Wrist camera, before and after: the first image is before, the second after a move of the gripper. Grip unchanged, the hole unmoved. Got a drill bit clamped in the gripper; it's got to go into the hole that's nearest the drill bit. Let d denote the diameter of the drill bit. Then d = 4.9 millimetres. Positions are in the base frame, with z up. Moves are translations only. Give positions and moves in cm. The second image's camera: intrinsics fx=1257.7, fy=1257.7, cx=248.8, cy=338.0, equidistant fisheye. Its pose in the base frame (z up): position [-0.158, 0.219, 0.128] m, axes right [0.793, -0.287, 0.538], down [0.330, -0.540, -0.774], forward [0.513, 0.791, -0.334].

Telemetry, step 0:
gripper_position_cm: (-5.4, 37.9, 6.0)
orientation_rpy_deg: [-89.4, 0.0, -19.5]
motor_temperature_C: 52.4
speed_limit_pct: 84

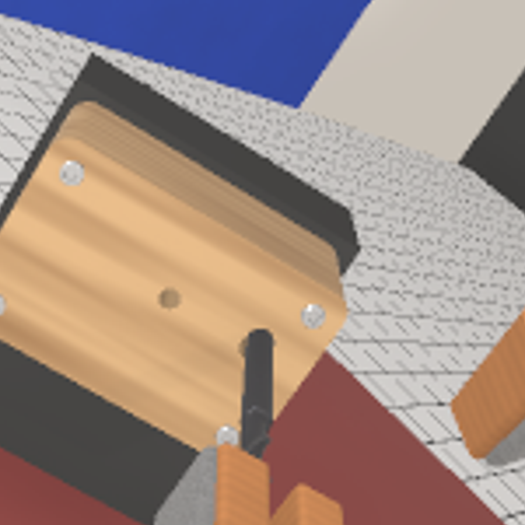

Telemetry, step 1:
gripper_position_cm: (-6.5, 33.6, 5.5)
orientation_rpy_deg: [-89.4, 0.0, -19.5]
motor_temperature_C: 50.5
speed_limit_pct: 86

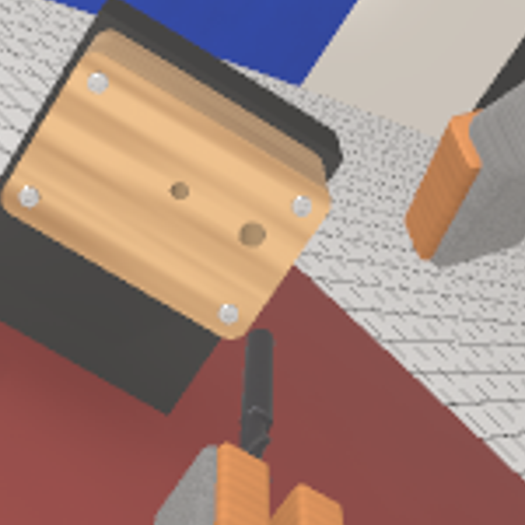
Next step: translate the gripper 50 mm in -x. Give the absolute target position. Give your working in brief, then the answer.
Now at (-6.5, 33.6, 5.5)
Move by (-5.0, 0.0, 0.0)
x: -6.5 - 5.0 = -11.5
y: 33.6 + 0.0 = 33.6
z: 5.5 + 0.0 = 5.5
So: (-11.5, 33.6, 5.5)
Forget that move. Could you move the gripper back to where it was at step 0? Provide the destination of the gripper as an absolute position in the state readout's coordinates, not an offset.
(-5.4, 37.9, 6.0)
